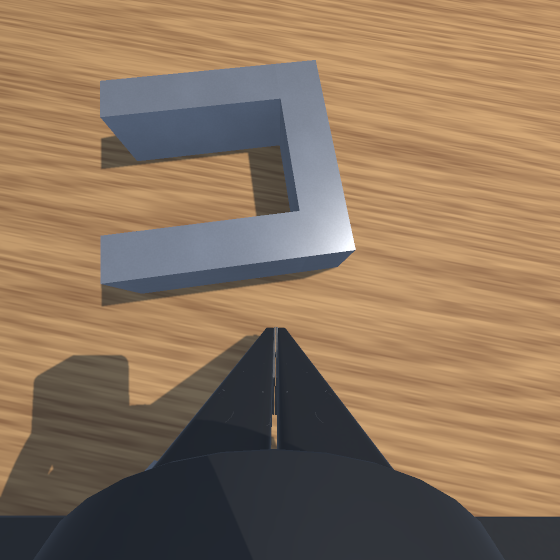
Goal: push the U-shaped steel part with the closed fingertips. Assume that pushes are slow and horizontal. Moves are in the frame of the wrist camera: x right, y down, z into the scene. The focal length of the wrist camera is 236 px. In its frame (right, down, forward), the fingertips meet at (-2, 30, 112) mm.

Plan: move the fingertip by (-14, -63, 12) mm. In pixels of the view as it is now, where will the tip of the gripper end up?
(249, 216)

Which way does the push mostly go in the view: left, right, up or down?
up

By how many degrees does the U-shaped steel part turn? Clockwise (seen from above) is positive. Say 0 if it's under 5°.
0

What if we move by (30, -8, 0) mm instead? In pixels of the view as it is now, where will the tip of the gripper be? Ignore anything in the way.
(339, 324)

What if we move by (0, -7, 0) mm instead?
(275, 328)

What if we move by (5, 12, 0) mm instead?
(286, 367)
